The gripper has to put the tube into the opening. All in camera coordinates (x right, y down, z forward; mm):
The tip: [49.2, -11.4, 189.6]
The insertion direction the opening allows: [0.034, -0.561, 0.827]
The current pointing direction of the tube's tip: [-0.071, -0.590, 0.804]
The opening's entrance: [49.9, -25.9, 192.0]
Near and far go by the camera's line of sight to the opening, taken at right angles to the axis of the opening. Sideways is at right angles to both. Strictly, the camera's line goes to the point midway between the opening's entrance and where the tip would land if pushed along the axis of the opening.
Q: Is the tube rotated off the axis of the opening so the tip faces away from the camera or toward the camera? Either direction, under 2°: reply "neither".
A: Toward
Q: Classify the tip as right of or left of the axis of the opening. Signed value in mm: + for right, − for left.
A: -4.9
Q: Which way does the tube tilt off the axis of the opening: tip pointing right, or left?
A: Left
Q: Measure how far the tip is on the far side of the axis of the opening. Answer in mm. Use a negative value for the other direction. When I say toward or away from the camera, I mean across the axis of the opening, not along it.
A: 9.5
